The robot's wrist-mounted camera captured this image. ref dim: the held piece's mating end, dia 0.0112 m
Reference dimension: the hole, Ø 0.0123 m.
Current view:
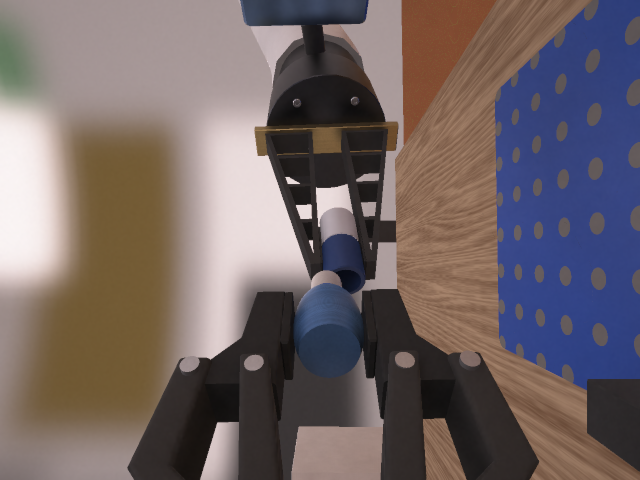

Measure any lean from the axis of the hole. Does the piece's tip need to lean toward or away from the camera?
It needs to lean toward the camera.
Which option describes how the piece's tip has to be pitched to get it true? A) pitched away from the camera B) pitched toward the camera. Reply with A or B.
B
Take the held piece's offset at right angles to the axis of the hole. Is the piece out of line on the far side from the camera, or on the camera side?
On the camera side, 2 mm.
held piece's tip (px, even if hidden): [326, 283]
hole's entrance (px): [344, 281]
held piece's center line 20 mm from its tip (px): [327, 309]
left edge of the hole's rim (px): [328, 283]
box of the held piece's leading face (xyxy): [311, 270, 340, 296]
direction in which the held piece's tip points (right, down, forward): [-0.01, -0.30, 0.95]
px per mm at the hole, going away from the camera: 1.9
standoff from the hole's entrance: 2 mm
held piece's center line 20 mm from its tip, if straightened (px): [329, 326]
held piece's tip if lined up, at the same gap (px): [345, 285]
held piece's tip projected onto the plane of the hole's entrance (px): [325, 279]
